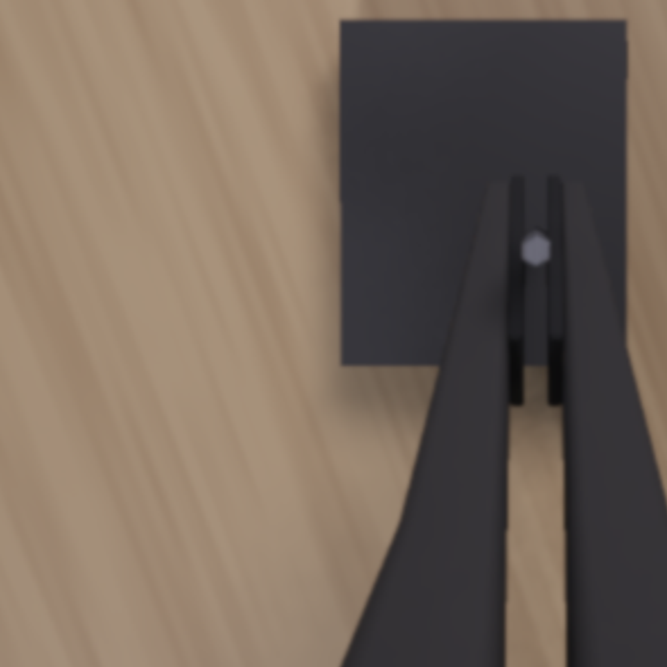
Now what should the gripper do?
It's lined up and straight, so slide it straight in.
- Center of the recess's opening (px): (537, 238)
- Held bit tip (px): (535, 239)
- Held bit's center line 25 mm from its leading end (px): (535, 242)
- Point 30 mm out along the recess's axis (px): (537, 242)
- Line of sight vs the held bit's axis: 1°

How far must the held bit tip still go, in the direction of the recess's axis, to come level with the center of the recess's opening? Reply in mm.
Unclear from nearly end-on: about 0 to 18 mm. A look from the side would settle it.
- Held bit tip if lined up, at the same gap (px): (537, 239)
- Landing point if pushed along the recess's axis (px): (535, 238)
